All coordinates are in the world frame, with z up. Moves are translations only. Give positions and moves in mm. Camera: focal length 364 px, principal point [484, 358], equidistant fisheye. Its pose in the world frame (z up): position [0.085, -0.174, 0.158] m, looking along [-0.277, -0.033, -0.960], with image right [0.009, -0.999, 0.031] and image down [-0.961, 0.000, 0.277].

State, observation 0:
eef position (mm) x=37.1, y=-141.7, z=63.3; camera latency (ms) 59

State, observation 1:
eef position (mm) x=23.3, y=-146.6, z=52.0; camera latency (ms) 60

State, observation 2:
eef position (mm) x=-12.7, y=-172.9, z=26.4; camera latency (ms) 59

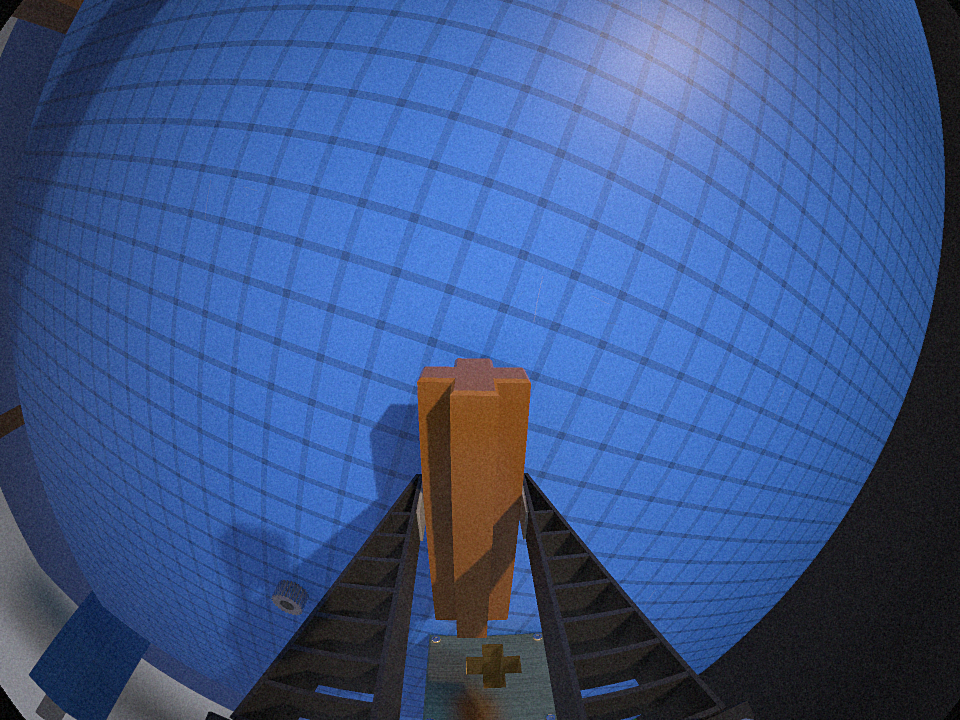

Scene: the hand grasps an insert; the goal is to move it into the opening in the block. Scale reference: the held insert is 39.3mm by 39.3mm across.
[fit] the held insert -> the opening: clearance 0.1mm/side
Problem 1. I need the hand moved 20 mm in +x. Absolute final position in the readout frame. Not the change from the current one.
x=7.3, y=-172.9, z=26.4

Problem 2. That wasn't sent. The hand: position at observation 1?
x=23.3, y=-146.6, z=52.0
